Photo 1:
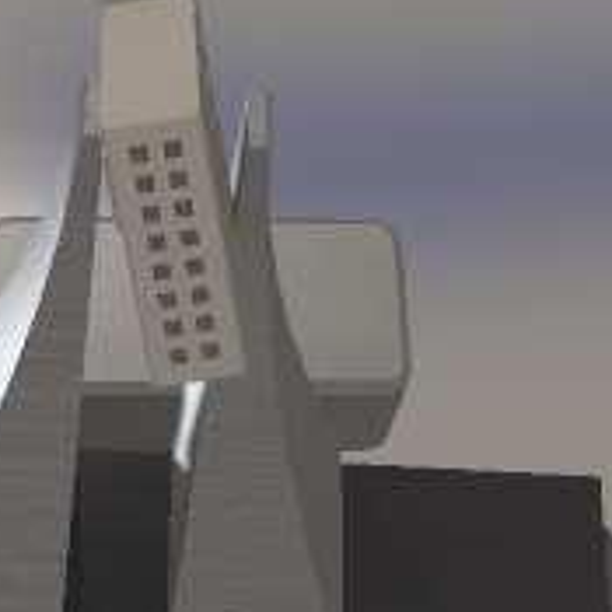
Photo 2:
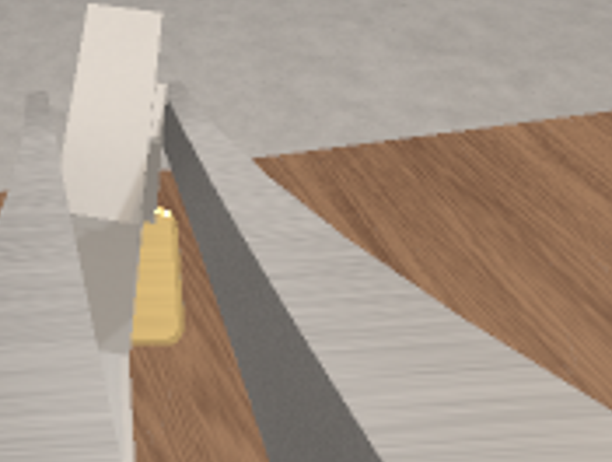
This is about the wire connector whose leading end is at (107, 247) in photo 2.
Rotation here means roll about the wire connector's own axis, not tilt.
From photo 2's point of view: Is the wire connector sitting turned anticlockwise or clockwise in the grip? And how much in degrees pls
Clockwise, 14°
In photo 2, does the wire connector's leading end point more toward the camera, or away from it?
Away
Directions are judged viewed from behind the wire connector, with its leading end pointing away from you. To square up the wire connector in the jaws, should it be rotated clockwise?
No
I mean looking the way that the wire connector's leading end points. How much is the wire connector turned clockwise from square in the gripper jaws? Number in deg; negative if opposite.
+14
